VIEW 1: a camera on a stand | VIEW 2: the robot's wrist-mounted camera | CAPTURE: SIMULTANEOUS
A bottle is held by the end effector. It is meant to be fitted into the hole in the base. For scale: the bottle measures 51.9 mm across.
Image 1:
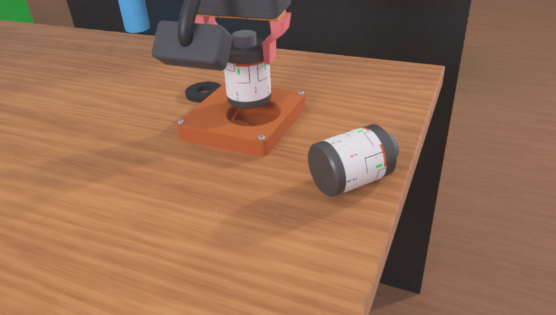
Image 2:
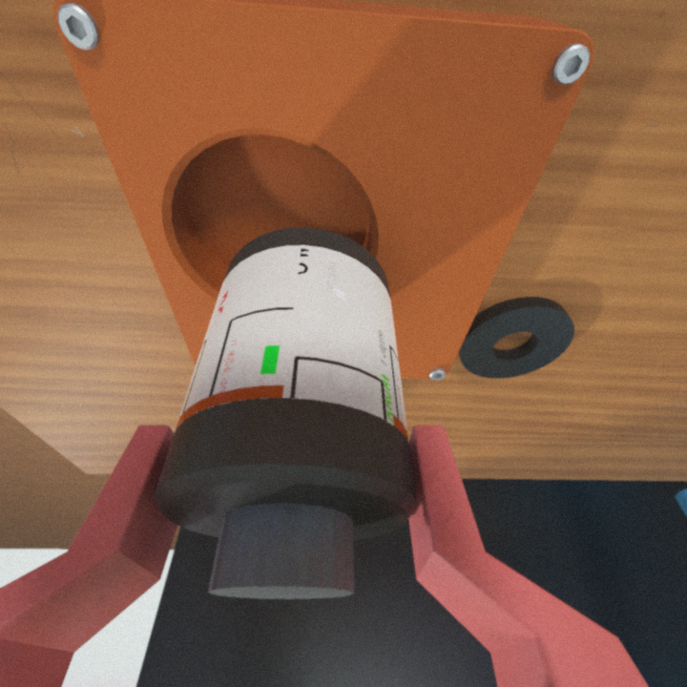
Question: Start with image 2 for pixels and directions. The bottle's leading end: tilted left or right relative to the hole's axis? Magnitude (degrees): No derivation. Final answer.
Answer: 1° left

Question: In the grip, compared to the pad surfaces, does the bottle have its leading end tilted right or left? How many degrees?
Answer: 0°

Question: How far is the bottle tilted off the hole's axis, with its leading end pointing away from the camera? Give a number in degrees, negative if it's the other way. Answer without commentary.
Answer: -2

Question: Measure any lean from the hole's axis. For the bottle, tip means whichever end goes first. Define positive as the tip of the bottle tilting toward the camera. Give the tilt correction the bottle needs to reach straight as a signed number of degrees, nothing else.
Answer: -2

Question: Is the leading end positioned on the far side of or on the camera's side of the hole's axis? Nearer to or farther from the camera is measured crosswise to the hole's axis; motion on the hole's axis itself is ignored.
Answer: Far side

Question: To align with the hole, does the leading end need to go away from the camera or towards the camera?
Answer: Towards

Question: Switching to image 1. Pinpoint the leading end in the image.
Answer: (249,99)

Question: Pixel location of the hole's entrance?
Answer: (253,112)

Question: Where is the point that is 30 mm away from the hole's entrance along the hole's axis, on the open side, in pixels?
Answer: (251,88)

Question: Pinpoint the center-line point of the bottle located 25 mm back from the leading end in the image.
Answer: (247,80)

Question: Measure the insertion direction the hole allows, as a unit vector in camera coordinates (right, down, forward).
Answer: [0.06, 0.83, 0.56]

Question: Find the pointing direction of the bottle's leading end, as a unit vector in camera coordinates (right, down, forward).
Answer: [0.05, 0.85, 0.53]

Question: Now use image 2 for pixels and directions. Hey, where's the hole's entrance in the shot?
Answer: (273,245)

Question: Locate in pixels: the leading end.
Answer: (308,294)

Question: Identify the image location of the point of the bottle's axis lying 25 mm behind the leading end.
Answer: (303,356)

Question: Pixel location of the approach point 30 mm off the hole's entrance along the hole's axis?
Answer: (258,311)

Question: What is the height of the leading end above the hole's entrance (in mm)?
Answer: 7.7

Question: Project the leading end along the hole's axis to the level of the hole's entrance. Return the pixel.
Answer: (310,280)

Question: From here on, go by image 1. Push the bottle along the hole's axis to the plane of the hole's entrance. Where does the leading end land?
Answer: (250,105)
